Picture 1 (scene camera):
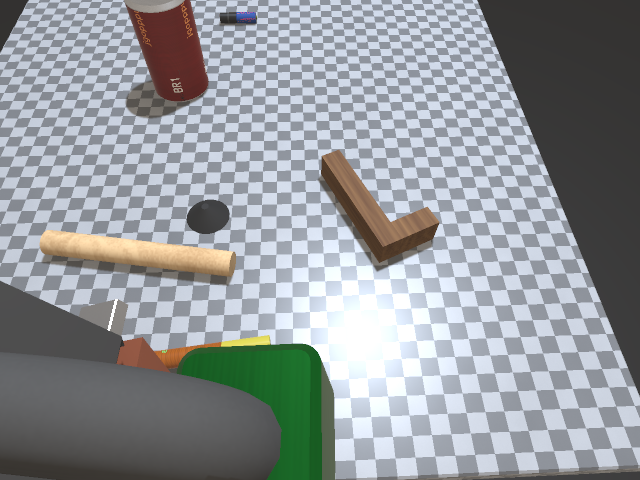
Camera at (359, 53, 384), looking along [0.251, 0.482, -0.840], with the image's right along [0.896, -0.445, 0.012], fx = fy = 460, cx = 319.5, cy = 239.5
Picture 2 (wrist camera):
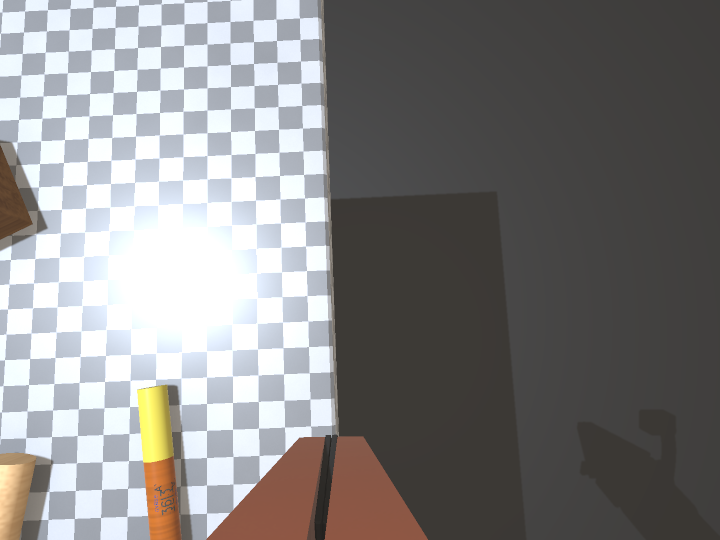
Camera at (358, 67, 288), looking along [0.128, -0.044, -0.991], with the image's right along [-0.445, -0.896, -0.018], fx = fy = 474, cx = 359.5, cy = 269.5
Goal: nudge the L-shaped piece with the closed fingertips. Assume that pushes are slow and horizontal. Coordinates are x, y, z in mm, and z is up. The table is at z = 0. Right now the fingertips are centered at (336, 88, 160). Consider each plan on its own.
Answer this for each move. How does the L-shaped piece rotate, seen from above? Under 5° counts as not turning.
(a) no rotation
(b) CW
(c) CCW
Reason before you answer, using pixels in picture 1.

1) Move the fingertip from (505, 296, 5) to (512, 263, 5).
Center of mass: (371, 210)
Path: (338, 209) to (358, 231)
Looking along the push, its line passes 21 mm right of the center of mass.
The fingertip meets that side 80° from head-on, so it slides along it, and the force ends up near the center of mass.
Answer: a

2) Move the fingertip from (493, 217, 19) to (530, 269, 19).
Center of mass: (371, 210)
Path: (366, 267) to (373, 211)
Looking along the push, its line passes 2 mm right of the center of mass.
The fingertip meets that side 55° from head-on, so it slides along it, and the force ends up right of the center of mass.
That turns it counterclockwise.
Answer: c

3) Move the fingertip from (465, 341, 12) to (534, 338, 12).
Center of mass: (371, 210)
Path: (284, 187) to (343, 167)
Looking along the push, its line passes 64 mm left of the center of mass.
Pushing on the left turns it clockwise.
Answer: b

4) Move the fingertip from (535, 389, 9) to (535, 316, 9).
Center of mass: (371, 210)
Path: (323, 138) to (354, 183)
Looking along the push, its line passes 4 mm left of the center of mass.
That leaves almost no lever to turn it.
Answer: a

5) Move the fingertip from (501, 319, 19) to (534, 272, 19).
Center of mass: (371, 210)
Path: (324, 186) to (375, 208)
Looking along the push, its line passes 1 mm left of the center of mass.
The fingertip meets that side 55° from head-on, so it slides along it, and the force ends up left of the center of mass.
That turns it clockwise.
Answer: b

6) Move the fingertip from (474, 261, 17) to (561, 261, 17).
Center of mass: (371, 210)
Path: (326, 240) to (403, 207)
Looking along the push, its line passes 13 mm right of the center of mass.
Pushing on the right turns it counterclockwise.
Answer: c

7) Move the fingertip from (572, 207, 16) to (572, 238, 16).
Center of mass: (371, 210)
Path: (444, 245) to (426, 221)
Looking along the push, its line passes 41 mm right of the center of mass.
Pushing on the right turns it counterclockwise.
Answer: c

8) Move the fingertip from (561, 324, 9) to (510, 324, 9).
Center of mass: (371, 210)
Path: (372, 170) to (329, 186)
Looking along the push, its line passes 50 mm right of the center of mass.
Pushing on the right turns it counterclockwise.
Answer: c
